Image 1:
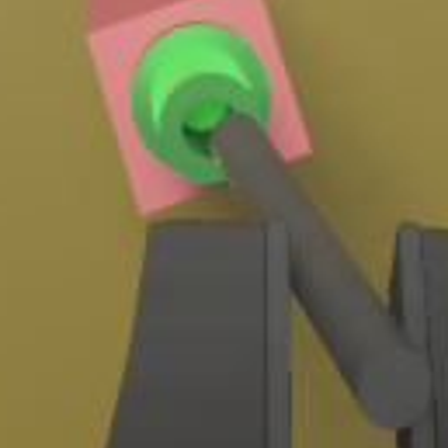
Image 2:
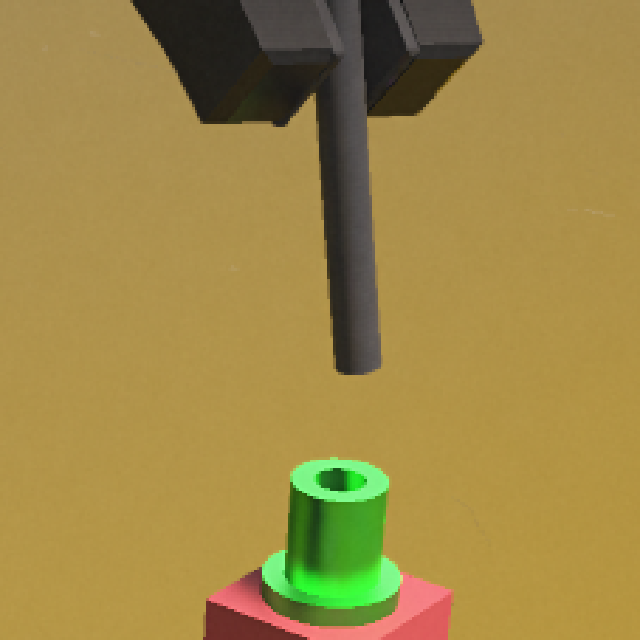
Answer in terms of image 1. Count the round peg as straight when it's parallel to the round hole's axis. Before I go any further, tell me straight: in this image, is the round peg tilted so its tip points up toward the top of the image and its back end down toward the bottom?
Yes
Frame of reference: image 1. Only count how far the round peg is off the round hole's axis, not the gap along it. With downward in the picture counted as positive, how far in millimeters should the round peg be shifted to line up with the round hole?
+2.2 mm
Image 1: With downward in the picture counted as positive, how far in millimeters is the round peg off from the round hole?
-2.2 mm
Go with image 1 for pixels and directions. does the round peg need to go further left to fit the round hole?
yes
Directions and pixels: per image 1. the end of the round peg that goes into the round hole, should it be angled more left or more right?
right
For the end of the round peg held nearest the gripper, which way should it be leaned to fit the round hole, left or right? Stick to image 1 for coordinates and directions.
left
